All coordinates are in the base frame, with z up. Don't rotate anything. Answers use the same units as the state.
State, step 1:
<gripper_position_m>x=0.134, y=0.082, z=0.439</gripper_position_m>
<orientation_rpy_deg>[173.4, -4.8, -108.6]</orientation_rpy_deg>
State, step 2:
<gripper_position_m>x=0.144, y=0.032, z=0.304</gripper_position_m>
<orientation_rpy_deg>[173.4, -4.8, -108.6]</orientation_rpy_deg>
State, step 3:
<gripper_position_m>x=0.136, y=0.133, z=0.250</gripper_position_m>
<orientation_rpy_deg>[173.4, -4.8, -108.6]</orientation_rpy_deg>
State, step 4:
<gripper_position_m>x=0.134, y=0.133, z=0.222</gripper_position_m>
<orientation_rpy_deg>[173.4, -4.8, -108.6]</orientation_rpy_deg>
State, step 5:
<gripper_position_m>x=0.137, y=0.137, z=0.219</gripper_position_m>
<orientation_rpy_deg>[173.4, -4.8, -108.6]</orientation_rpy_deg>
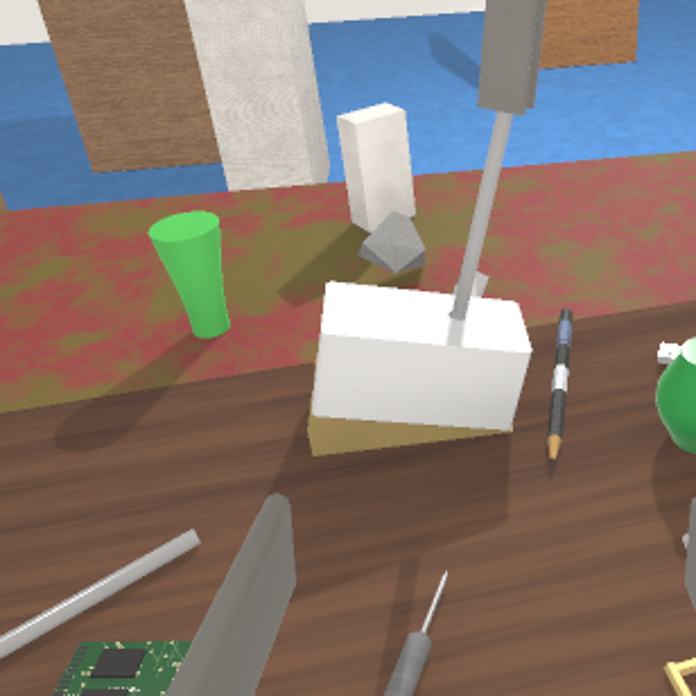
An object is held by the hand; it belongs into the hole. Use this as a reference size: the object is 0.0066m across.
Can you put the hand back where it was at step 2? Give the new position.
x=0.144, y=0.032, z=0.304

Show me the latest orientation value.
[173.4, -4.8, -108.6]

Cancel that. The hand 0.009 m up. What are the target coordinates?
x=0.137, y=0.137, z=0.228
